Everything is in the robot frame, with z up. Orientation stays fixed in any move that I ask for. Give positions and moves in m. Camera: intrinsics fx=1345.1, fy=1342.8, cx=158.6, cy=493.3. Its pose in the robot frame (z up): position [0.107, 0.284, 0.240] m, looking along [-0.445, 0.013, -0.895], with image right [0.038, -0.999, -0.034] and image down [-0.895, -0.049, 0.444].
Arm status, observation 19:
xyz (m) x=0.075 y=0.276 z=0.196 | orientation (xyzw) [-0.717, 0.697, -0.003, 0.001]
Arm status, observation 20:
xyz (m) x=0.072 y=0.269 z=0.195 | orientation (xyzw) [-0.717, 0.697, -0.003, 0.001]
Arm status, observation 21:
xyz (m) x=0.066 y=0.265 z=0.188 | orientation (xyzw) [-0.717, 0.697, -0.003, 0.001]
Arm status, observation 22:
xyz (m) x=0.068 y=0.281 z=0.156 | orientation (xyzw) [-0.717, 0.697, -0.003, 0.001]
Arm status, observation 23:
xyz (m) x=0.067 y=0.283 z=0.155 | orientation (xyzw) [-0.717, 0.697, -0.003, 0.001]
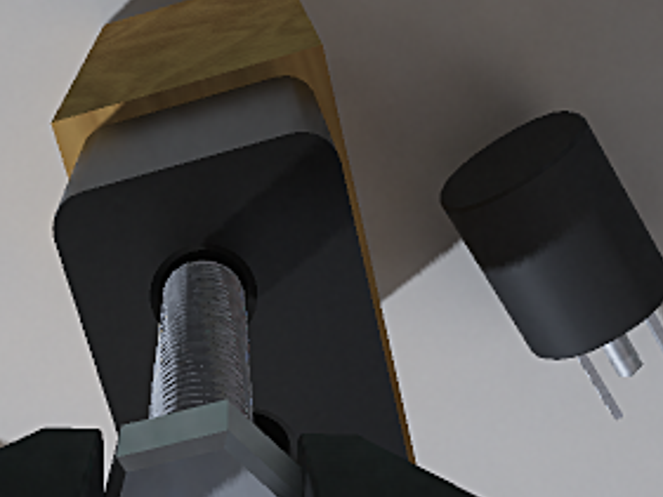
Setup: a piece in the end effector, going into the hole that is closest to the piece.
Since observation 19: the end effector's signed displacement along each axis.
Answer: x=-0.008 y=0.007 z=-0.041
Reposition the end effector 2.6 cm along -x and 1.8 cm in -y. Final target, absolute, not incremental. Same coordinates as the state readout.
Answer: x=0.041 y=0.265 z=0.155
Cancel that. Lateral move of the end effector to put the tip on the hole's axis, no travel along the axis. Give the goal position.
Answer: x=0.067 y=0.283 z=0.155
